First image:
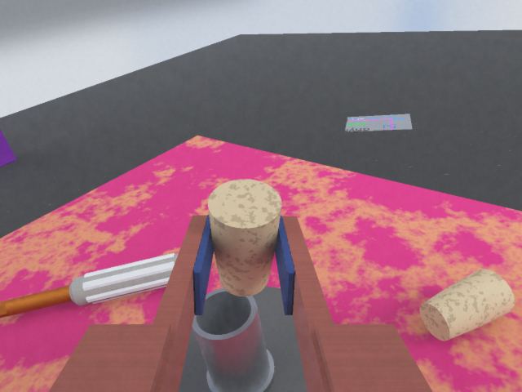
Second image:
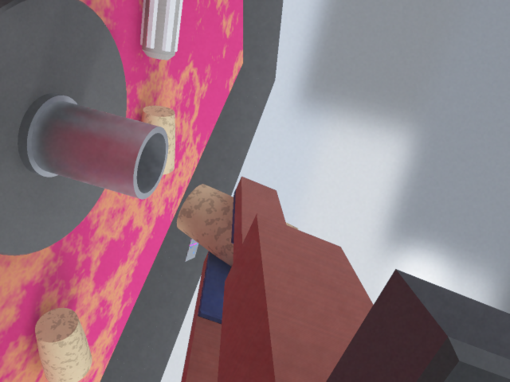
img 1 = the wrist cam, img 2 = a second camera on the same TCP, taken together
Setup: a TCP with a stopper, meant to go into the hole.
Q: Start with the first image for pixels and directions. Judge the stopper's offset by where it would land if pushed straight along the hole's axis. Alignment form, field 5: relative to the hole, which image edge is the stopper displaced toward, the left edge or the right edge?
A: Right edge
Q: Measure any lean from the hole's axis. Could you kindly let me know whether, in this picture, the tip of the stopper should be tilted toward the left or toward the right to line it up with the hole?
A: The tip should be tilted toward the right.
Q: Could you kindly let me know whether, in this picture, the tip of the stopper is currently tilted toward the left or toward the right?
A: The tip is tilted toward the left.
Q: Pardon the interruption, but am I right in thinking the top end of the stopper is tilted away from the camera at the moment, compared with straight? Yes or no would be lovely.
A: No
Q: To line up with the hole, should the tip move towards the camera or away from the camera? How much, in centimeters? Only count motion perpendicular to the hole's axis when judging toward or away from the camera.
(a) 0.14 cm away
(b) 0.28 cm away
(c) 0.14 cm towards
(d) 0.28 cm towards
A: b
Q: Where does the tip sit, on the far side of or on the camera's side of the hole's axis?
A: Camera's side
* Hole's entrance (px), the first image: (223,311)
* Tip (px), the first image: (244,275)
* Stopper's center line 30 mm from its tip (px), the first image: (244,218)
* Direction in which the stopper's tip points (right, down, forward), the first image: [-0.03, 0.75, 0.66]
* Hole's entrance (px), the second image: (152,163)
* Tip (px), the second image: (192,206)
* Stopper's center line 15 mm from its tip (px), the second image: (227,226)
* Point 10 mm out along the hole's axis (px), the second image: (178,170)
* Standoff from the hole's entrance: 1.79 cm
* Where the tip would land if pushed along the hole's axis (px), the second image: (146,193)
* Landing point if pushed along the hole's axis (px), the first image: (251,308)
